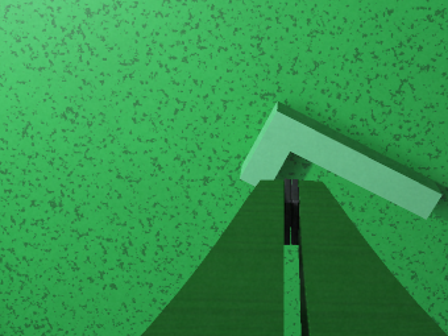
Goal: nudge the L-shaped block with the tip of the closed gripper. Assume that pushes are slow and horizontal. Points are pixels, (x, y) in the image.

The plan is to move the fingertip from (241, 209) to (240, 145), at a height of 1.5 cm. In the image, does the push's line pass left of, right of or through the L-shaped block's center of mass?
Left of it

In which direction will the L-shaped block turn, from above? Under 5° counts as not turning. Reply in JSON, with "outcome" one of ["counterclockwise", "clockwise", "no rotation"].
{"outcome": "clockwise"}
